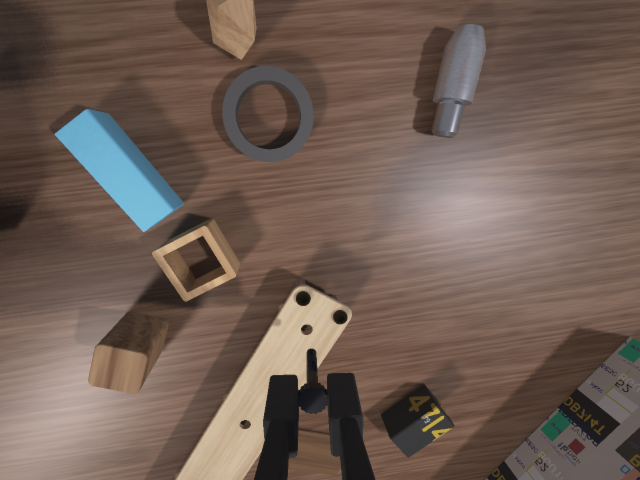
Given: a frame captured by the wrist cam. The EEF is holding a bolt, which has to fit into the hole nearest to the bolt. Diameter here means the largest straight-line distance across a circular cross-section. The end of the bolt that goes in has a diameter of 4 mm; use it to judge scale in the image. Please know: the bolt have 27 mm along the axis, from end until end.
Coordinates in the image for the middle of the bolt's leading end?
x=311, y=352
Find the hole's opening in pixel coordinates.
x=306, y=329
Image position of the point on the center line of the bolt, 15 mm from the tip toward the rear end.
x=312, y=377
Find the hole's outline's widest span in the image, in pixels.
12
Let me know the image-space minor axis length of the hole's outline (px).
11
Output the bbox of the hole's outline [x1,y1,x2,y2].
[300, 324, 312, 335]
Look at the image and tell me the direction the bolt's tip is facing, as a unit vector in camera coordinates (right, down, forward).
[-0.01, -0.19, 0.98]
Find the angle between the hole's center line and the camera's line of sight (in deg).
33
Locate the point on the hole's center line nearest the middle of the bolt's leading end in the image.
x=311, y=356
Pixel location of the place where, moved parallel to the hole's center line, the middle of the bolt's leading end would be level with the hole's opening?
x=307, y=326
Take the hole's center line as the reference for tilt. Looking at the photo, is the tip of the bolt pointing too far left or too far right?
It's pointing too far right.
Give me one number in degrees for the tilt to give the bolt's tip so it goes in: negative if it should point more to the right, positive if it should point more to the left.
+4°
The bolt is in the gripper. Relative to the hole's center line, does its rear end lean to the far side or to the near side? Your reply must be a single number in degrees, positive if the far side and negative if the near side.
-5
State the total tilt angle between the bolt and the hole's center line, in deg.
6
